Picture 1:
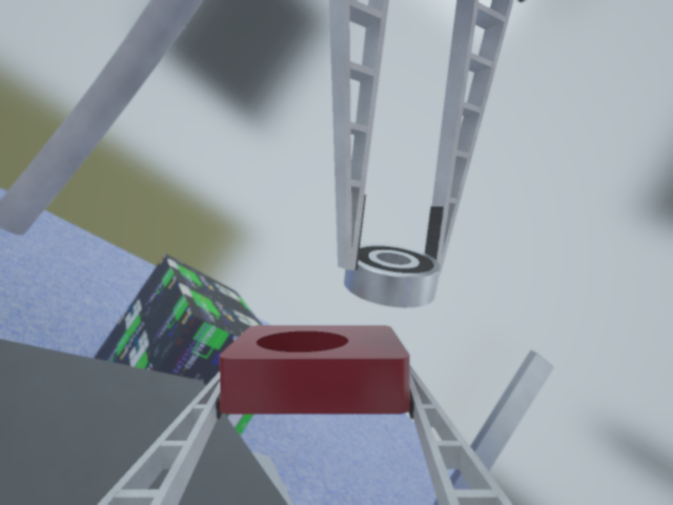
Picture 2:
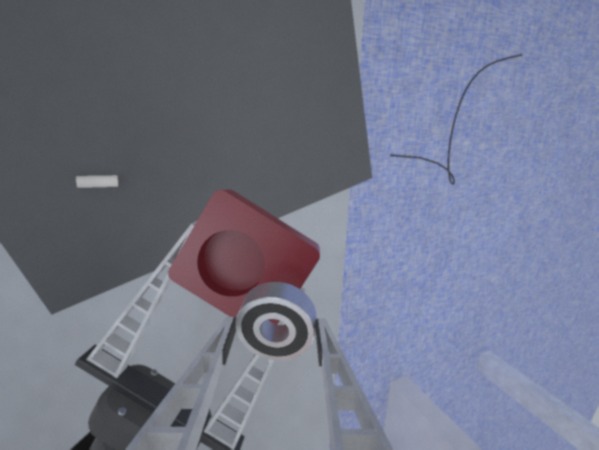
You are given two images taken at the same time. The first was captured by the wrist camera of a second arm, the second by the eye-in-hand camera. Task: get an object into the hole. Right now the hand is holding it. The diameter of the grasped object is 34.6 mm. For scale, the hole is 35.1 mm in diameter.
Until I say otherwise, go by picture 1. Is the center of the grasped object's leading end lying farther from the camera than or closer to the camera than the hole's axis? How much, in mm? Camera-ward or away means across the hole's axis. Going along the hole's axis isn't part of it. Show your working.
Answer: Picture 1: leading end at [389, 286], hole at [302, 340]
Picture 2: leading end at [278, 313], hole at [230, 263]
Let g be the gap along the axis, d the offset away from picture 1's camera, and s the offset to the right in picture 1
s ≈ 32.7 mm
In picture 1 it looks 19.1 mm out along the axis: 0.97 g + 0.23 d - 0.02 s = 19.1
In picture 2 it looks -0.5 mm out along the axis: 0.32 g - 0.92 d - 0.23 s = -0.5
Solving: g = 20.5 mm, d = -0.5 mm
So: 0.5 mm closer
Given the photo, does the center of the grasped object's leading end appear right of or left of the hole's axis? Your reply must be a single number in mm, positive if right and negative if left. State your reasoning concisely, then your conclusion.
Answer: Leading end at [389, 286], hole at [302, 340]
Gap along the axis ≈ 20.6 mm
Pushed straight in, it lands at [388, 341]
Its miss has a component of 86.0 px right
Scale that way ≈ 2.63 px/mm
Offset = 86.0 / 2.63 = 32.7 mm
So: 32.7
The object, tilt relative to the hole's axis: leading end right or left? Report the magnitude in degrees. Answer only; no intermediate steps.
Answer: 7° left
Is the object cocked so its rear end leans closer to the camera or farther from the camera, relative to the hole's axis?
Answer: closer
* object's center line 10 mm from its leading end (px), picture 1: [393, 262]
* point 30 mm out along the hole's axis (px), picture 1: [302, 261]
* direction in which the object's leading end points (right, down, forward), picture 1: [-0.11, 0.94, 0.32]
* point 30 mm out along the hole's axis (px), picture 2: [213, 279]
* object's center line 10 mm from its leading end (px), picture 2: [274, 328]
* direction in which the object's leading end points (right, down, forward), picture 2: [0.12, -0.42, 0.90]
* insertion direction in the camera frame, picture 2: [0.05, -0.12, 0.99]
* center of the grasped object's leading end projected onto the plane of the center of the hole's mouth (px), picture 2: [283, 299]
